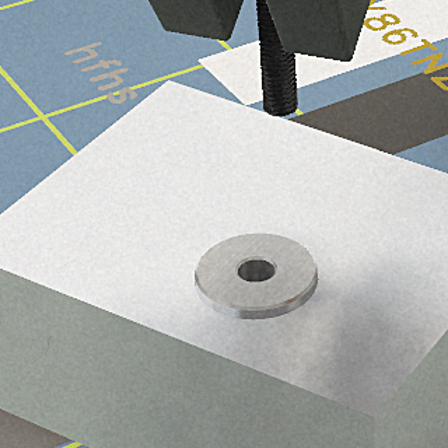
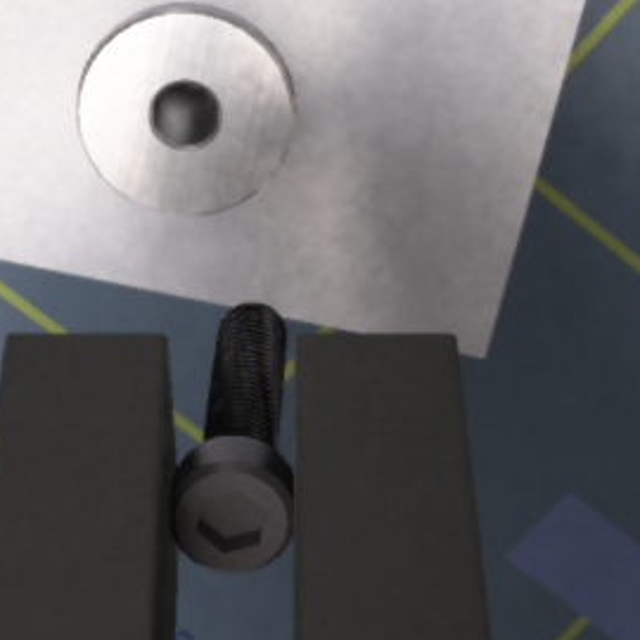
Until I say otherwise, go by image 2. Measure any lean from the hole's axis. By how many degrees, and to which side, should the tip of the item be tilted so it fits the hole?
2° to the left

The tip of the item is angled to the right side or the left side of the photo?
It is angled to the right side.

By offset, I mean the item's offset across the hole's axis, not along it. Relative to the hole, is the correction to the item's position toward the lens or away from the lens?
Toward the lens

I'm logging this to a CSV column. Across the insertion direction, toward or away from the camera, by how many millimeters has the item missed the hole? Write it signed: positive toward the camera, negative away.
-4.3

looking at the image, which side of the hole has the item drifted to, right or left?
right

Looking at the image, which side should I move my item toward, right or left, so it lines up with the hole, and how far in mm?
Left, 6.6 mm

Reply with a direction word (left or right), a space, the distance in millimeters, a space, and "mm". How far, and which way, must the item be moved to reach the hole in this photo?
left 6.6 mm
